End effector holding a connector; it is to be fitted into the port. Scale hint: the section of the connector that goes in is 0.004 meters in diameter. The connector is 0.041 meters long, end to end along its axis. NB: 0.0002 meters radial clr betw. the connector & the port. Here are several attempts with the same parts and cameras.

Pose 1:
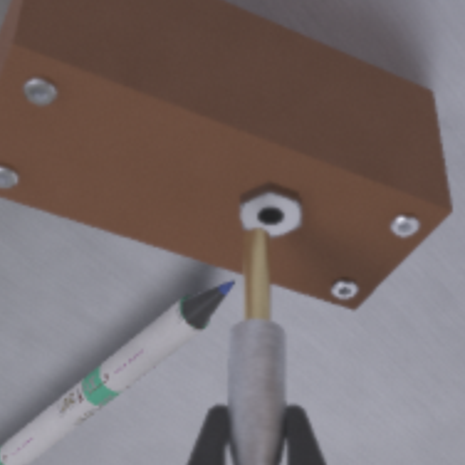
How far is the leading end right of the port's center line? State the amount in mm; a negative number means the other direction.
-2.1
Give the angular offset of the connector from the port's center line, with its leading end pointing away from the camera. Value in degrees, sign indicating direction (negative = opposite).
-5
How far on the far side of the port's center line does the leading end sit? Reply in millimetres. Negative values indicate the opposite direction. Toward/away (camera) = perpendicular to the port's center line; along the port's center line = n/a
-0.3
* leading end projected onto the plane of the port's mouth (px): [257, 214]

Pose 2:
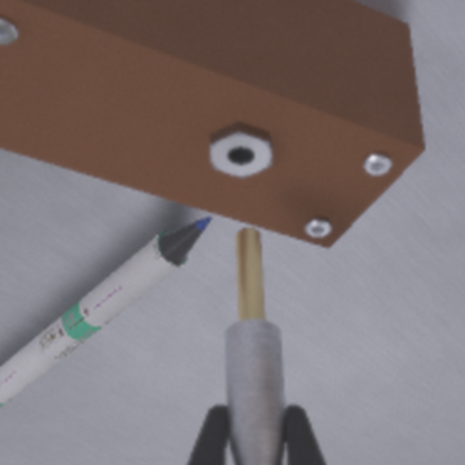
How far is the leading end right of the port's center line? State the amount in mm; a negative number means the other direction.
1.0
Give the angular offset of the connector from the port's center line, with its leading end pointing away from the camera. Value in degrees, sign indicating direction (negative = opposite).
0
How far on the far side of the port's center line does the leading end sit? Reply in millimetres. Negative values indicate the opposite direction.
5.7
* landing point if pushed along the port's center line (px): [247, 179]

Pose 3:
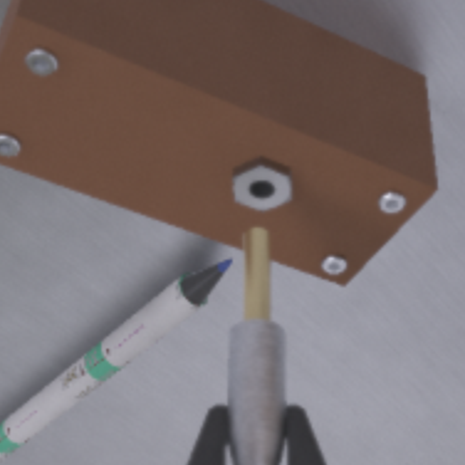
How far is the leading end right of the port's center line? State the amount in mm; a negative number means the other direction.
-0.5
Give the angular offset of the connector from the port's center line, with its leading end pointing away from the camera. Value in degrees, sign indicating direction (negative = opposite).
-5
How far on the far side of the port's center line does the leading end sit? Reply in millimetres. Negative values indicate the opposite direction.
-2.3
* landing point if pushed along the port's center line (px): [259, 179]

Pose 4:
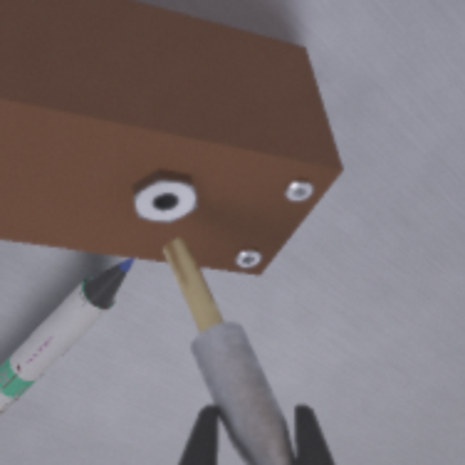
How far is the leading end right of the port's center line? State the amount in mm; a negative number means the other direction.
0.2
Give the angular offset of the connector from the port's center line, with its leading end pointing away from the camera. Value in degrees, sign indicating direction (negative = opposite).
0
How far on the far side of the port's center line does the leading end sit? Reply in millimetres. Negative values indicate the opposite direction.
1.4
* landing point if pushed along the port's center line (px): [168, 207]

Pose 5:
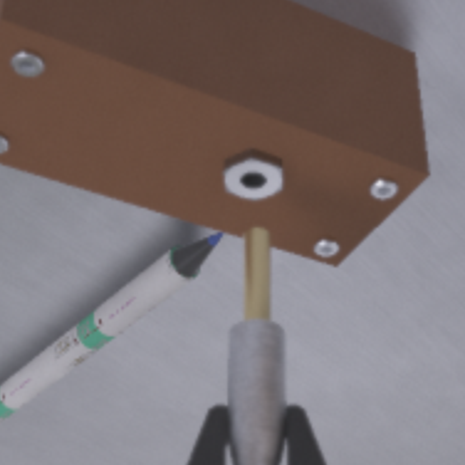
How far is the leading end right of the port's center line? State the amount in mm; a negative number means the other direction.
0.6
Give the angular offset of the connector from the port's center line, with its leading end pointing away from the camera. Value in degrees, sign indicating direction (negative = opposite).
0
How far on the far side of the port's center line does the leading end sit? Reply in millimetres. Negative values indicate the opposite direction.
-1.9
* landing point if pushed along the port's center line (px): [257, 172]

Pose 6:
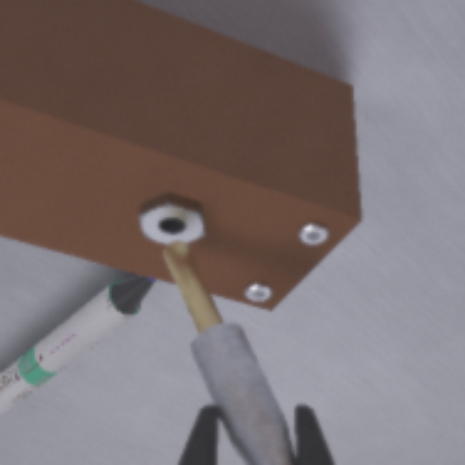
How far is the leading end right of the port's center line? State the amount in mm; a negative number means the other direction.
0.5
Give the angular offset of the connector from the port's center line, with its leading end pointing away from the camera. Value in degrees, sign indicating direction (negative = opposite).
3
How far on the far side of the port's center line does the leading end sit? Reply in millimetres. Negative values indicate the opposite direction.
2.9
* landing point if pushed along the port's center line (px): [174, 237]
